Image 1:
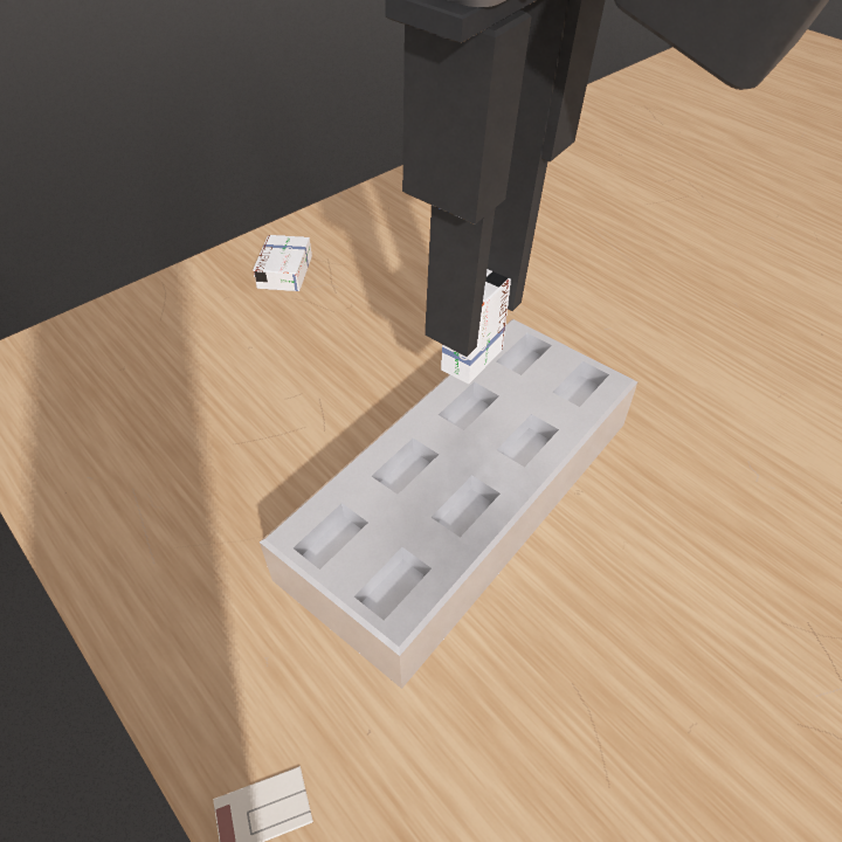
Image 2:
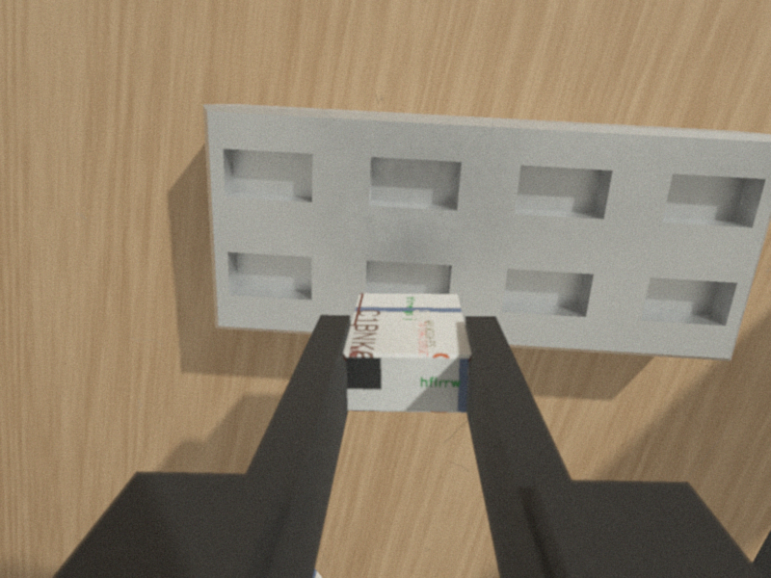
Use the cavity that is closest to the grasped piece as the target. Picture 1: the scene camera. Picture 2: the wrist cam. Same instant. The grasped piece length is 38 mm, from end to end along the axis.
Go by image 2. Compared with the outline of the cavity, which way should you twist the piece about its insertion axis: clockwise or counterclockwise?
Twist it clockwise.
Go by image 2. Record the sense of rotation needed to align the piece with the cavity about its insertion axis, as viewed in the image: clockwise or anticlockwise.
clockwise
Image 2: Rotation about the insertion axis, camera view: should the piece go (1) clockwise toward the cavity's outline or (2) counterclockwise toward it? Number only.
1
